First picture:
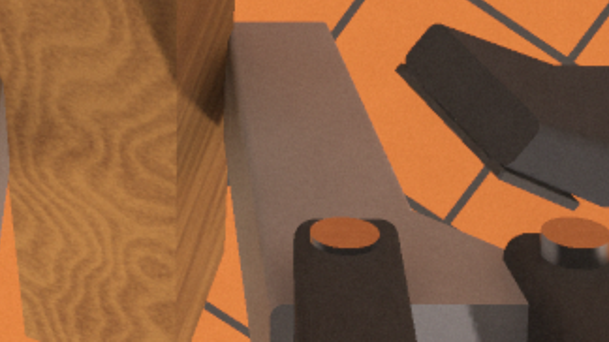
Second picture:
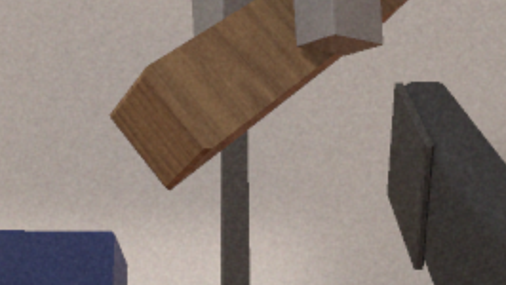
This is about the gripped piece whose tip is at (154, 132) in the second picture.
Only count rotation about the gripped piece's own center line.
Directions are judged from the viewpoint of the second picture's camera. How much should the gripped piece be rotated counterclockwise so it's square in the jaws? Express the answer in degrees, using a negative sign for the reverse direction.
-20
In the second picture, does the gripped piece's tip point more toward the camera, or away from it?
Toward
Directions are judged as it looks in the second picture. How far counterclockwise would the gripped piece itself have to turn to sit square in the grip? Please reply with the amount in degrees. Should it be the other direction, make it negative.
-20
